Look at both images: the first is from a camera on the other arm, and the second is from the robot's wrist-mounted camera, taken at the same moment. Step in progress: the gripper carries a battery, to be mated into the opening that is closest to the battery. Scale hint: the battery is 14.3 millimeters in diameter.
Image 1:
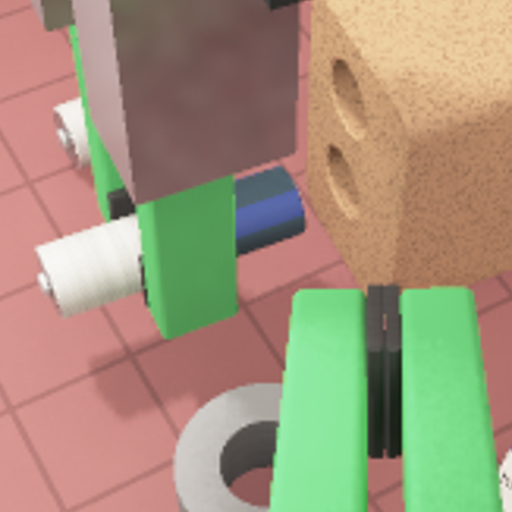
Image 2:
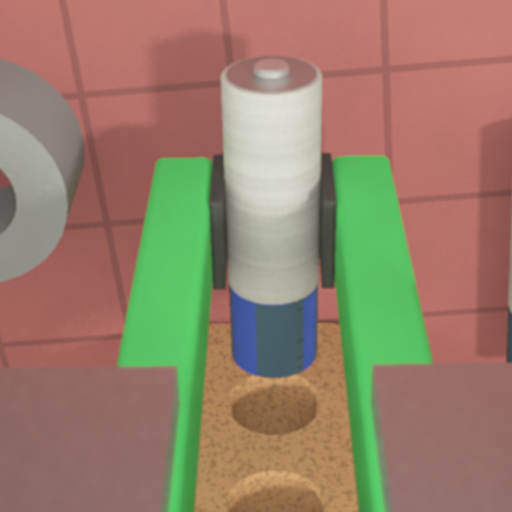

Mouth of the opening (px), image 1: (341, 182)
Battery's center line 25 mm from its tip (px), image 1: (173, 240)
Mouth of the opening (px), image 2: (274, 402)
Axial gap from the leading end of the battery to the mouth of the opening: 11.0 mm
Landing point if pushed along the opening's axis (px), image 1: (341, 182)
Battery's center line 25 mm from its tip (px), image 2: (272, 223)
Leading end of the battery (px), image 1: (291, 199)
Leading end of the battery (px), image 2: (274, 351)
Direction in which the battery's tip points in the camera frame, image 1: [0.89, -0.35, 0.29]

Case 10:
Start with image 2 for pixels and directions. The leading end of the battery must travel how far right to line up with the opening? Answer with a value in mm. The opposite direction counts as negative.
-0.1
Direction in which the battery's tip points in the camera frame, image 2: [0.01, 0.86, 0.50]
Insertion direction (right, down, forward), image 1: [0.89, -0.35, 0.29]
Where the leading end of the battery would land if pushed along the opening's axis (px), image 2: (274, 401)
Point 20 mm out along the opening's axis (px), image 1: (250, 214)

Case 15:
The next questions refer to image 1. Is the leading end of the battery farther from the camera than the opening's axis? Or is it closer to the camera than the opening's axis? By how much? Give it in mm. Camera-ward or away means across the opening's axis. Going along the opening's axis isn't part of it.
0.1 mm farther
